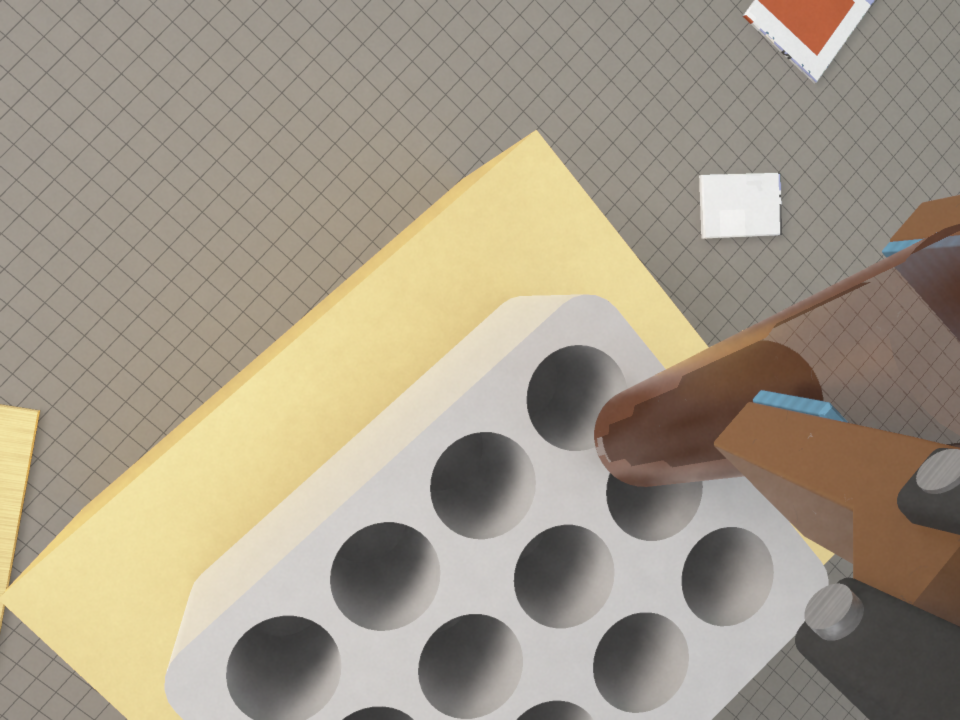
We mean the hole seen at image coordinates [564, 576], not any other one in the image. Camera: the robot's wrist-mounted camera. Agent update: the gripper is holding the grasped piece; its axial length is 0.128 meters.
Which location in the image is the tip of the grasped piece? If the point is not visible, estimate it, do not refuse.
[641, 437]

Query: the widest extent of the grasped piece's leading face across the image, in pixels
89 px

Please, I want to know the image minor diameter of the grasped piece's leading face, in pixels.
85 px

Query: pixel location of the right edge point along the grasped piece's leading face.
[684, 435]

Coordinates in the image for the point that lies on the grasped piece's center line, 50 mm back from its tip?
[717, 414]

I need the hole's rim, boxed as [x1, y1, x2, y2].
[513, 524, 614, 628]

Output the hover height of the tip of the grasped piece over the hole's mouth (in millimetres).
4.3 mm

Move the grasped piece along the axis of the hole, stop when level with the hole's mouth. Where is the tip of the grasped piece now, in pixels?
[634, 434]

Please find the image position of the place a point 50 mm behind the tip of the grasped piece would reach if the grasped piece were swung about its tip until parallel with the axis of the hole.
[745, 475]

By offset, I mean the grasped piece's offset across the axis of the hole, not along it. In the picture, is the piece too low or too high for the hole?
It's too high in the picture.

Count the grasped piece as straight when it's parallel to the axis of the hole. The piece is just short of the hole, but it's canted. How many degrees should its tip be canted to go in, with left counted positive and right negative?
+6°

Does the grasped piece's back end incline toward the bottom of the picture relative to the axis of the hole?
no

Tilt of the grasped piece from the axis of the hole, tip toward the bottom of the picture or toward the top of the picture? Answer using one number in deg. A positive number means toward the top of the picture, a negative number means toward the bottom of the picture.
-13
